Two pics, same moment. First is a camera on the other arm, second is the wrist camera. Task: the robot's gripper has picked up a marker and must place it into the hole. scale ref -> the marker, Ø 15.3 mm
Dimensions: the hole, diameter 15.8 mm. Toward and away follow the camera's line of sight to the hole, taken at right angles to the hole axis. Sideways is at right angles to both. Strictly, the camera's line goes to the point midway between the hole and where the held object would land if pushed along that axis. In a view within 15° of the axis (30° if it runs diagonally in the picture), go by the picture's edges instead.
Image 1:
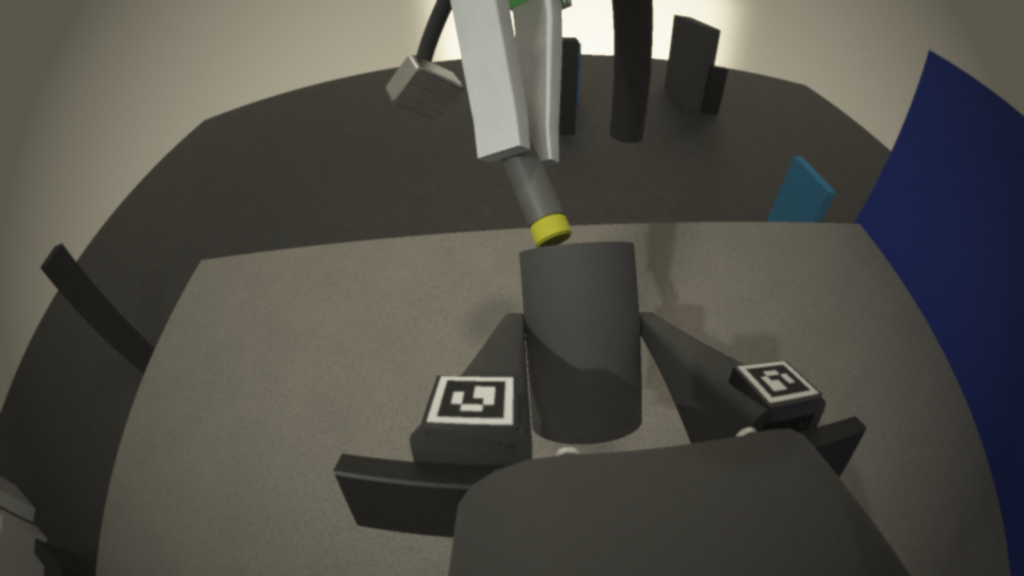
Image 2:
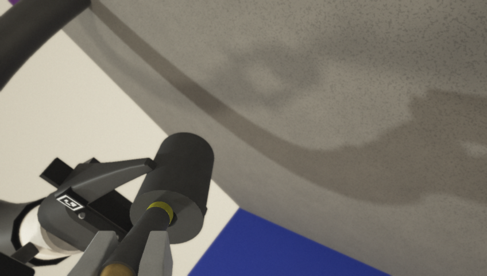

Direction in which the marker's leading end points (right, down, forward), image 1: [0.34, 0.92, -0.21]
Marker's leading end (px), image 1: (555, 241)
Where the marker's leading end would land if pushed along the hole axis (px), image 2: (162, 208)
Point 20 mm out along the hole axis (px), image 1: (567, 198)
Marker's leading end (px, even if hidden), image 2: (160, 213)
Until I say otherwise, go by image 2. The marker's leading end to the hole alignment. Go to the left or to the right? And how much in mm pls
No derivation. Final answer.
3.0 mm right
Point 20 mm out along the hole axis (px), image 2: (155, 243)
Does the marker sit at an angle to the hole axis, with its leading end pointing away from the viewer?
Yes
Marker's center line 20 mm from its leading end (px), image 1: (537, 198)
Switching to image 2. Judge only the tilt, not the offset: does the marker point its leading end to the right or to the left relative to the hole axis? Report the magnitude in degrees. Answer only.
7° right
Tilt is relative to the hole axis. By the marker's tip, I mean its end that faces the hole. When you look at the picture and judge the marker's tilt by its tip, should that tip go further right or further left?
The tip should go further left.
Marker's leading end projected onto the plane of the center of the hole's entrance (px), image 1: (555, 250)
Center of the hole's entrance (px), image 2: (164, 217)
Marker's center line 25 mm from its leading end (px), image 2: (147, 233)
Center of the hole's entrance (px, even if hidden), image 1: (572, 248)
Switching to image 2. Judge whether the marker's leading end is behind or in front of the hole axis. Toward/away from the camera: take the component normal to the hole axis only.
In front
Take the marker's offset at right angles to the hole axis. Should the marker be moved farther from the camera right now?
Yes
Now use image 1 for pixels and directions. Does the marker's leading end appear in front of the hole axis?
No
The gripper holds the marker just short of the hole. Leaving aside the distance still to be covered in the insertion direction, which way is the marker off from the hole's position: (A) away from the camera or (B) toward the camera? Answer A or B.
A
